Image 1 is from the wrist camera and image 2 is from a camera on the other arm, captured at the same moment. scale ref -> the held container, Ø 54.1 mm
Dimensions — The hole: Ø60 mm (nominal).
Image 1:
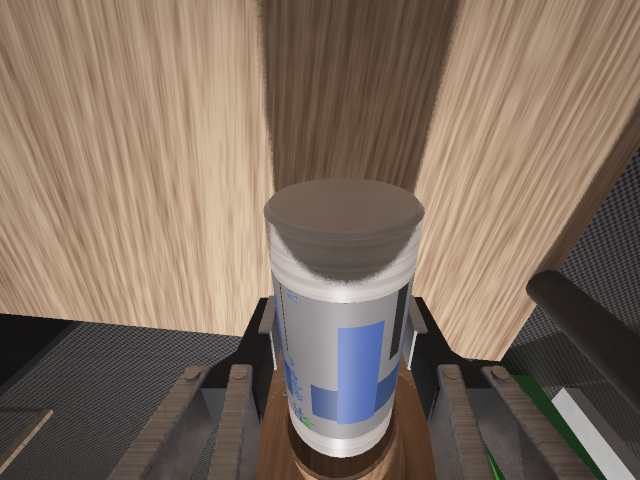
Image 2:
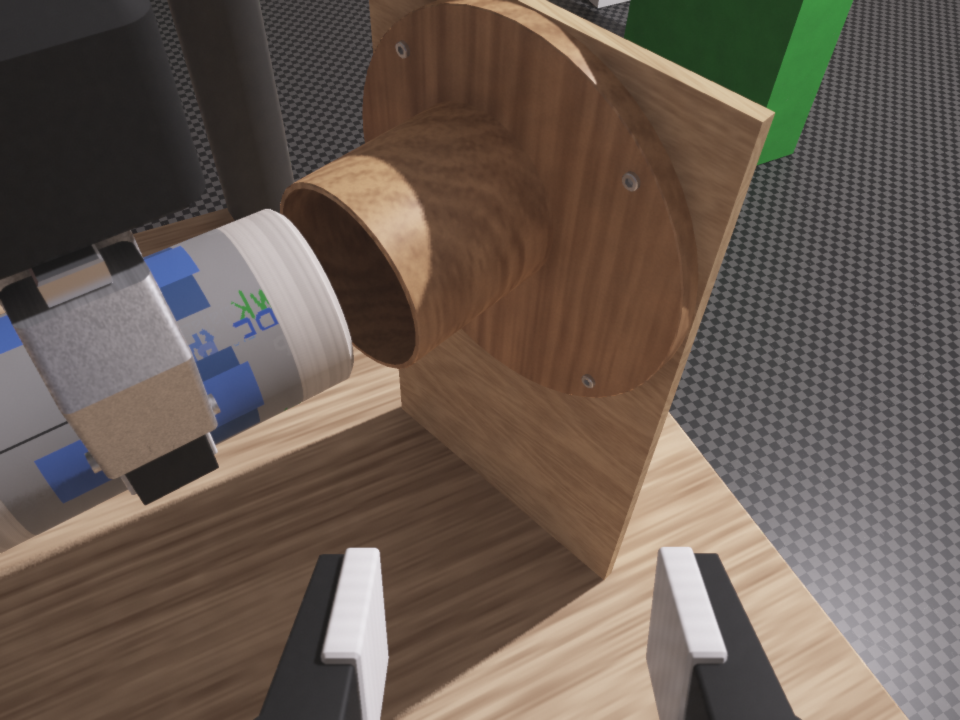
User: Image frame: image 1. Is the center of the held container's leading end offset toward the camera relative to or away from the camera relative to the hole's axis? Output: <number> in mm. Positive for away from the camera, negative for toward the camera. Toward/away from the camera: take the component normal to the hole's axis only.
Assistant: -1.5
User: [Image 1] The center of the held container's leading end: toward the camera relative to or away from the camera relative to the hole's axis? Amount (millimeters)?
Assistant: Toward, 1.5 mm
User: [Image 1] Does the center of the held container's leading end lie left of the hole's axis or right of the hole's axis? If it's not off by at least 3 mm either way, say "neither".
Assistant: neither
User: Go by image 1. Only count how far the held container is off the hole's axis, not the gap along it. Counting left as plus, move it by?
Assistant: 2.0 mm
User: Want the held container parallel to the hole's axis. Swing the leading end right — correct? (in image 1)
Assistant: Yes
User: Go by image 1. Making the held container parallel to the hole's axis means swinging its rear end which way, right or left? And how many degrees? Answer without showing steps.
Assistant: Left, 11°
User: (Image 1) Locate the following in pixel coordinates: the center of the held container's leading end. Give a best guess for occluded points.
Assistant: [339, 399]
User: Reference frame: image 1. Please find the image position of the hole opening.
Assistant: [339, 410]
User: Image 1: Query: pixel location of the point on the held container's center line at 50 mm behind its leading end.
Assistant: [340, 332]
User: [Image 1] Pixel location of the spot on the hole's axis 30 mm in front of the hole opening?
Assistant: [328, 377]
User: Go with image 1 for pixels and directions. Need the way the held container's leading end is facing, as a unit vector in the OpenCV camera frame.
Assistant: [0.01, 0.89, 0.46]
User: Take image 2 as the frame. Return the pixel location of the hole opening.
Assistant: [346, 280]
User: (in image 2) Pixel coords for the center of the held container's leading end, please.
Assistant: [311, 294]
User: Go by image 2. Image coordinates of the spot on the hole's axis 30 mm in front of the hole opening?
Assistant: [264, 334]
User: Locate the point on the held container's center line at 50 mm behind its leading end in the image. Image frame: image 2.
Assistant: [144, 369]
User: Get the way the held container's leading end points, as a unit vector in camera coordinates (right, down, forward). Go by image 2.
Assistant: [0.82, -0.44, 0.37]
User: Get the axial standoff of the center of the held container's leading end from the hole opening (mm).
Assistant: 11.5 mm
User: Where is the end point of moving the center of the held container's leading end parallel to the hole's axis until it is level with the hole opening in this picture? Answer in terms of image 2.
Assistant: [341, 274]
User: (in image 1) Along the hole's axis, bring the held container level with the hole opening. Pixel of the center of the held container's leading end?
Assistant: [343, 411]
